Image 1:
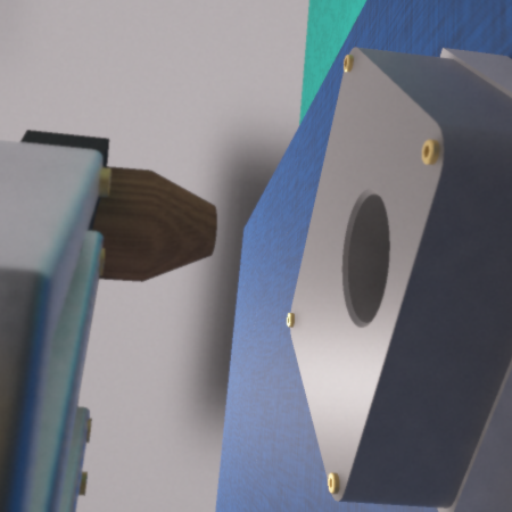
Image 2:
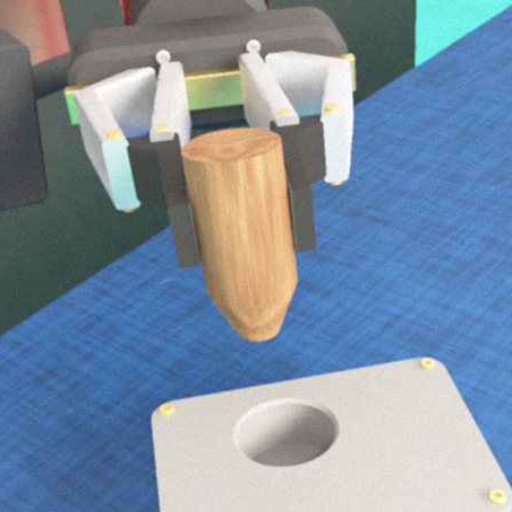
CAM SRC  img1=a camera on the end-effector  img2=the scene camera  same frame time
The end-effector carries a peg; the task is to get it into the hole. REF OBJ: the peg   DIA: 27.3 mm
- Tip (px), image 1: (212, 230)
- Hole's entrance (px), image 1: (363, 257)
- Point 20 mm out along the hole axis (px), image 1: (287, 250)
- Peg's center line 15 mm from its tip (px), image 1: (152, 226)
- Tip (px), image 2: (258, 330)
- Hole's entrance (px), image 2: (286, 431)
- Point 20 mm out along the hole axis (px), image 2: (280, 383)
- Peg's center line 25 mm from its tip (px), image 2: (247, 257)
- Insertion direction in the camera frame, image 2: [0.06, 0.79, 0.61]
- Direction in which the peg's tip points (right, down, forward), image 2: [0.09, 0.82, 0.56]
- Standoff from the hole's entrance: 40.1 mm
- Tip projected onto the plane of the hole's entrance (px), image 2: (271, 429)
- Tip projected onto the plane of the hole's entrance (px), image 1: (369, 245)
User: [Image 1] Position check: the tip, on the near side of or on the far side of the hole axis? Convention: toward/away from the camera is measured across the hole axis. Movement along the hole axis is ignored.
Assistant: Near side
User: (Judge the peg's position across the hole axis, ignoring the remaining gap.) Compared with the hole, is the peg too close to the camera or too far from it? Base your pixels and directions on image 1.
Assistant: Too close
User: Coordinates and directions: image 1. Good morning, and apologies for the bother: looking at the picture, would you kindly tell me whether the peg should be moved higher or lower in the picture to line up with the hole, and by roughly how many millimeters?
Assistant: Lower, by 3.1 mm
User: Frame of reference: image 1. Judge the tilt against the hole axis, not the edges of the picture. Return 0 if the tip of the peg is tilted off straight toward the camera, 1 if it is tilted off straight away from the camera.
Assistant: 1
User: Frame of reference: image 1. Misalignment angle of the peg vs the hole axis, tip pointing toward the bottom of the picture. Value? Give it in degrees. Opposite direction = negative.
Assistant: -1.3
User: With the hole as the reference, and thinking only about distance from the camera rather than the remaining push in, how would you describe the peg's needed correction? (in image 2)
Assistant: Closer to the camera
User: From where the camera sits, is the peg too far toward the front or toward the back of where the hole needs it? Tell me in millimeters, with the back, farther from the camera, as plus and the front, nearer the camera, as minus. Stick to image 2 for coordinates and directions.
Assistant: +1.5 mm
